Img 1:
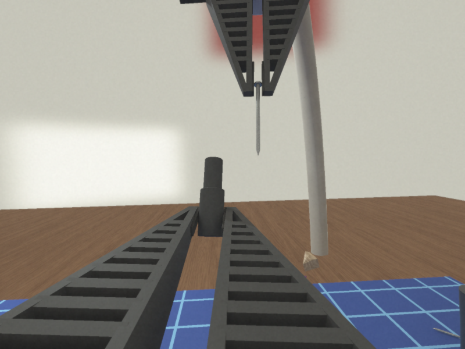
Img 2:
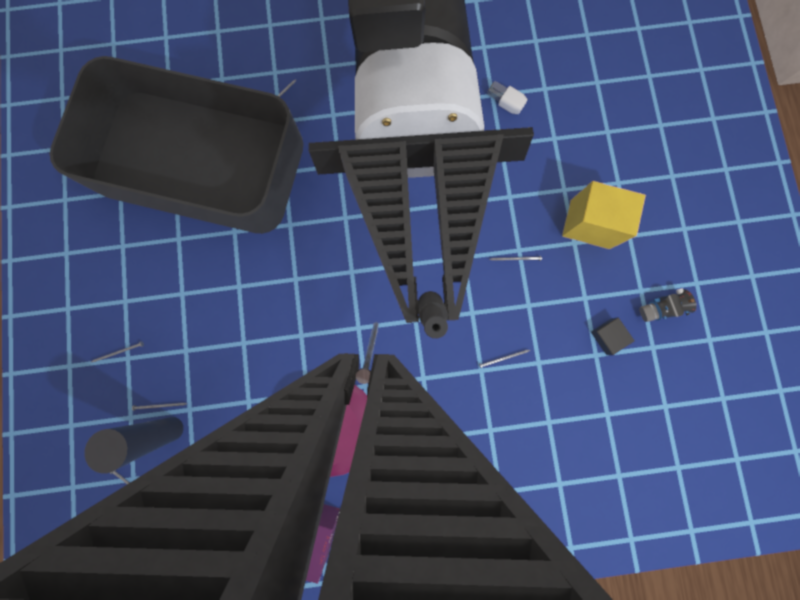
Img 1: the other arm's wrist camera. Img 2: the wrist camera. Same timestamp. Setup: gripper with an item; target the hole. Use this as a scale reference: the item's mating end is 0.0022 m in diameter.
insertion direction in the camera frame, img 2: [0.02, -0.23, 0.97]

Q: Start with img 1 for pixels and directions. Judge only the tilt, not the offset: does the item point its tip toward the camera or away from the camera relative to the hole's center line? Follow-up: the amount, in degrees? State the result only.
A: toward, 3°
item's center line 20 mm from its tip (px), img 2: [372, 341]
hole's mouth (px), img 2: [435, 327]
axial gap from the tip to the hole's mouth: 1.2 mm
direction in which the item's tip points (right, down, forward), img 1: [-0.03, 0.94, -0.34]
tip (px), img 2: [376, 322]
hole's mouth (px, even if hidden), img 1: [213, 159]
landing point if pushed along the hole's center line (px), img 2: [376, 321]
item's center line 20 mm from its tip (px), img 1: [258, 123]
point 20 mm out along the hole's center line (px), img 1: [215, 127]
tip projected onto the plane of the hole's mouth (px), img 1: [258, 157]

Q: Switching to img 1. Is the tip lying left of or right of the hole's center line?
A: right

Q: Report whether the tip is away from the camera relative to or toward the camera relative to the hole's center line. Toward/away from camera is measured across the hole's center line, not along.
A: toward
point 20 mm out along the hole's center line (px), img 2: [439, 344]
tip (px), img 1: [258, 155]

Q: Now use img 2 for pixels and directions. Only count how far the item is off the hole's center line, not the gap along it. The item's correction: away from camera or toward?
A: Away from the camera.
